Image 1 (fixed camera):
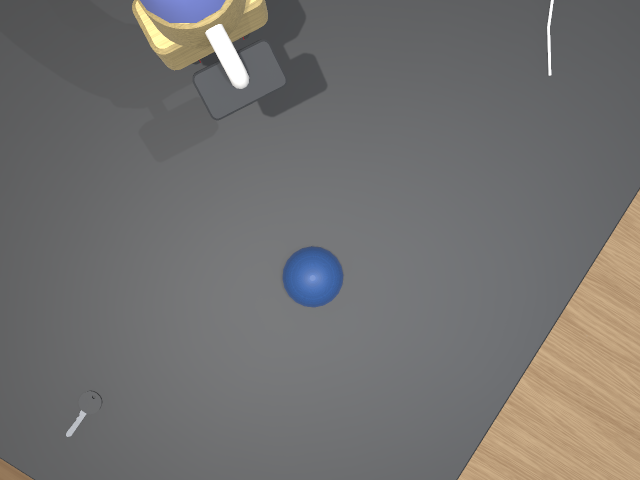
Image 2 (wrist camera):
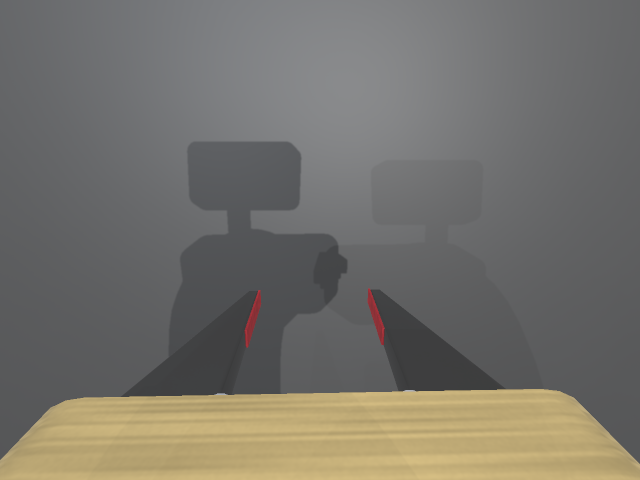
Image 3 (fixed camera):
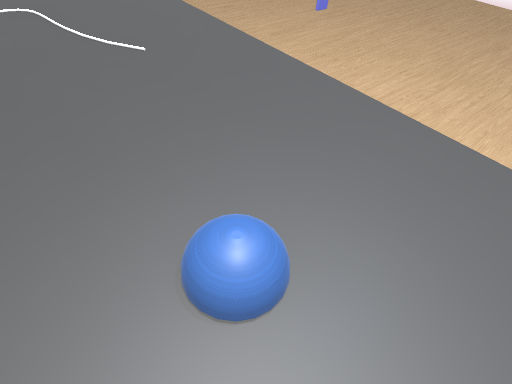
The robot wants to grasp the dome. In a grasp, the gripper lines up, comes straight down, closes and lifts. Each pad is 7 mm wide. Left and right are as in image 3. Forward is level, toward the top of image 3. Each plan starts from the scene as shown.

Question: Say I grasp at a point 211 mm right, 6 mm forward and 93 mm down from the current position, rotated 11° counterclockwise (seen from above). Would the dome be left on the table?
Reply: Yes

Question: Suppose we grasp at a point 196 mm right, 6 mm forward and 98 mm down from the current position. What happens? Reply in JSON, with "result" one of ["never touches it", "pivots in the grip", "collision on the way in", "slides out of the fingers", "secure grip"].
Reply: {"result": "never touches it"}

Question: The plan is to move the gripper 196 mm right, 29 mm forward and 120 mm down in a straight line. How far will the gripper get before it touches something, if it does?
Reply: About 212 mm

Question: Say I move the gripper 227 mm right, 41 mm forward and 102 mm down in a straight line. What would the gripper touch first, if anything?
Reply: The dome
